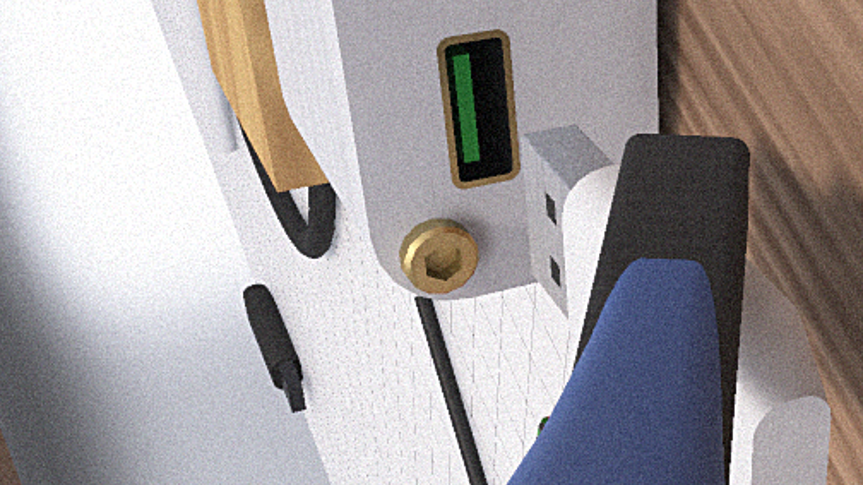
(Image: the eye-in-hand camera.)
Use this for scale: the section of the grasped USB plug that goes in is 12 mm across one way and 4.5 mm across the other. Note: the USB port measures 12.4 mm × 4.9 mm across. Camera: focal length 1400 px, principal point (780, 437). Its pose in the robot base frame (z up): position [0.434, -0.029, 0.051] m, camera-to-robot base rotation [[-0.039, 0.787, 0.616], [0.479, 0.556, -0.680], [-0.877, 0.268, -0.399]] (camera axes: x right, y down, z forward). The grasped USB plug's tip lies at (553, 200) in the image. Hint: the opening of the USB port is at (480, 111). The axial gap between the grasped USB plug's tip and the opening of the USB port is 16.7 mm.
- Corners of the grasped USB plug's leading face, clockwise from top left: (519, 133), (576, 122), (584, 261), (530, 274)
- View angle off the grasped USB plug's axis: 34 deg
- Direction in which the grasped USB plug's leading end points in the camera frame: [-0.48, -0.55, 0.68]
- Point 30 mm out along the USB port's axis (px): (622, 280)
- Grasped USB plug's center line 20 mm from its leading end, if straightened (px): (663, 331)
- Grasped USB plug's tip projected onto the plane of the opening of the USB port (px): (480, 113)

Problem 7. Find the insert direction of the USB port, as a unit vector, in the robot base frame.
[0.00, -1.00, 0.00]

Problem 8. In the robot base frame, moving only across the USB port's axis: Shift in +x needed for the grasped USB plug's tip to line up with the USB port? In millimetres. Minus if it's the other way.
-0.2

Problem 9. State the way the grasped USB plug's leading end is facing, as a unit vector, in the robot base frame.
[0.00, -1.00, 0.00]

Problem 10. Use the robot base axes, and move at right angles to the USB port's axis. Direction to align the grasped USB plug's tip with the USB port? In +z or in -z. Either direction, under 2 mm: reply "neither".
neither

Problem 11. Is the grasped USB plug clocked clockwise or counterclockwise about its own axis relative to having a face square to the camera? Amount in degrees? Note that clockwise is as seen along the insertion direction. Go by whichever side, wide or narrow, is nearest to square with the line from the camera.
32 deg clockwise

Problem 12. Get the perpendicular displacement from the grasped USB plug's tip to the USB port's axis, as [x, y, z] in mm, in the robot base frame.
[-0.2, 0.0, 0.0]
